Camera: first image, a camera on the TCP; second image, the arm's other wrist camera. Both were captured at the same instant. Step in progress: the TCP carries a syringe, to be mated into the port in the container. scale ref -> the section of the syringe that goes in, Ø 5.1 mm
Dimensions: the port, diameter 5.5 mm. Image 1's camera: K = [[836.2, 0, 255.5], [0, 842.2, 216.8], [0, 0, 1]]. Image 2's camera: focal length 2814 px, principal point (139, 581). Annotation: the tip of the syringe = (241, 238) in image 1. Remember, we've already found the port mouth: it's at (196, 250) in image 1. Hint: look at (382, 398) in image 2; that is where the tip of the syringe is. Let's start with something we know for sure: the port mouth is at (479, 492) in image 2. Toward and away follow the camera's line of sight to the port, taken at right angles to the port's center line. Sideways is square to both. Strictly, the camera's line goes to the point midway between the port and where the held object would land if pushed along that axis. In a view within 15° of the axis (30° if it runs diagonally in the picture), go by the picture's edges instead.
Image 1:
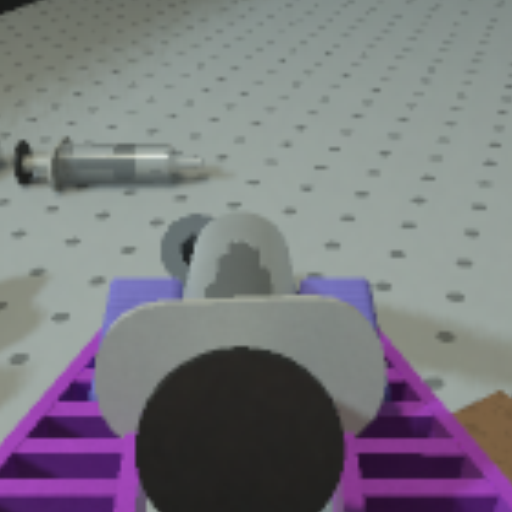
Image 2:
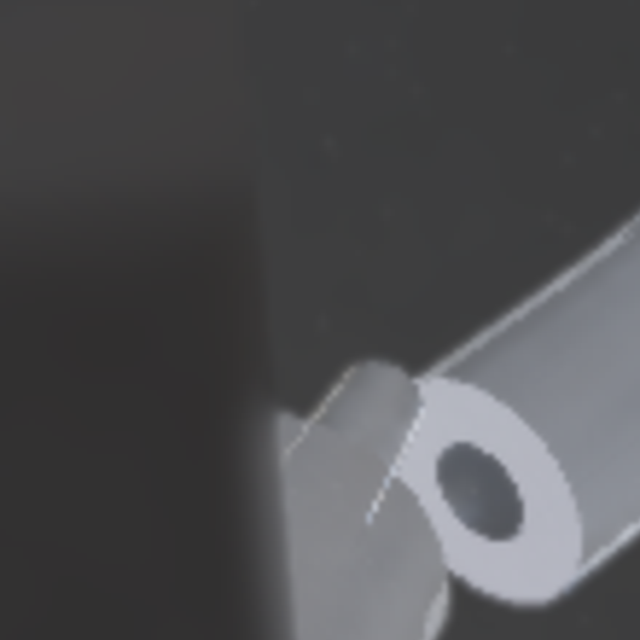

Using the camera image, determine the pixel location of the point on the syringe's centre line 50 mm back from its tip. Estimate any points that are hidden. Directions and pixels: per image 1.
(240, 354)
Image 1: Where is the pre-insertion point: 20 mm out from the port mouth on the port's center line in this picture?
(186, 234)
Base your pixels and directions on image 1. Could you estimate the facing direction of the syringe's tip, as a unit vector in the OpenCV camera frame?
[-0.02, -0.23, 0.97]
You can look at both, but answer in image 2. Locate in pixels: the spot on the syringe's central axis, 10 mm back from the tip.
(305, 522)
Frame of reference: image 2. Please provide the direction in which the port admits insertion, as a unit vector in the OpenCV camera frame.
[0.70, -0.50, 0.50]
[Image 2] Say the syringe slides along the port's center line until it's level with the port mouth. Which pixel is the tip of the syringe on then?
(450, 350)
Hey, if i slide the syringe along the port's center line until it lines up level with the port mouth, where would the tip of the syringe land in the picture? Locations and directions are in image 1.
(241, 242)
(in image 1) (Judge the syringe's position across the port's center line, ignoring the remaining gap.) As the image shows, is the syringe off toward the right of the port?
Yes
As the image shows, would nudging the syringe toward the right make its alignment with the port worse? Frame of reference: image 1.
Yes
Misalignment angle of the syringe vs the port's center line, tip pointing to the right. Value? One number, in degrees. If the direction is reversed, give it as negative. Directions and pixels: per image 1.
-1
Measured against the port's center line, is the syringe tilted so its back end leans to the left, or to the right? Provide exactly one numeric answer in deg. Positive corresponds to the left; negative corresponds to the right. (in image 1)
-1
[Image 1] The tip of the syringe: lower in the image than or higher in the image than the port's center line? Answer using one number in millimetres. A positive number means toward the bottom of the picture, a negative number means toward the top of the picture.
-1
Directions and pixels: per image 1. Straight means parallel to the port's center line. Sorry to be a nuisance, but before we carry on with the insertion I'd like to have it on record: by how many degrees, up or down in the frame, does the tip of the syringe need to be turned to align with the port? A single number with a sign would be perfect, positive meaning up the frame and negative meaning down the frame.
-22°
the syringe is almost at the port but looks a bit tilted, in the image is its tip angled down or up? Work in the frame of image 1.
its tip is angled up.
